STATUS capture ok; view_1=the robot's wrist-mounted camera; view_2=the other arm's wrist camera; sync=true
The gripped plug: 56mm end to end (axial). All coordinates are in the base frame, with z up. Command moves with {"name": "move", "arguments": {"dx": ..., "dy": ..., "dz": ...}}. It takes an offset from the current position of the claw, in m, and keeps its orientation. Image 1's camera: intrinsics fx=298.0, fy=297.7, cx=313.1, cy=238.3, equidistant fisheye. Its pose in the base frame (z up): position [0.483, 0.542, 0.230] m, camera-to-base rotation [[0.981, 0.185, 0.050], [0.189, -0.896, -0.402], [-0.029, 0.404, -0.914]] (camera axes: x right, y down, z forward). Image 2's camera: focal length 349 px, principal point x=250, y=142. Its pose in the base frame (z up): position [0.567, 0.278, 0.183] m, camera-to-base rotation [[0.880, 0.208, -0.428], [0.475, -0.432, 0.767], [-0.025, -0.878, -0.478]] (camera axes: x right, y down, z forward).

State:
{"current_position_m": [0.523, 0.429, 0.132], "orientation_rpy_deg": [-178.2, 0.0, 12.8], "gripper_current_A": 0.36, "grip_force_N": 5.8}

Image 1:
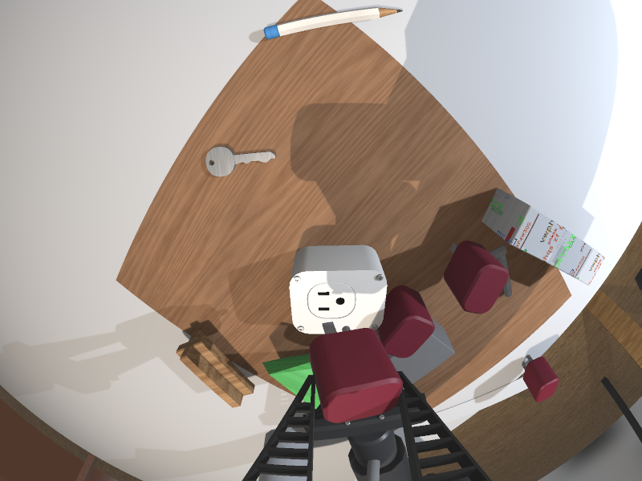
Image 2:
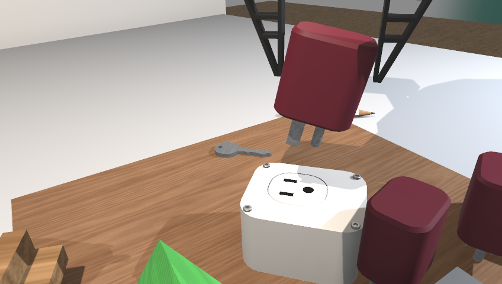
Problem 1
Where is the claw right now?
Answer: [0.523, 0.429, 0.132]
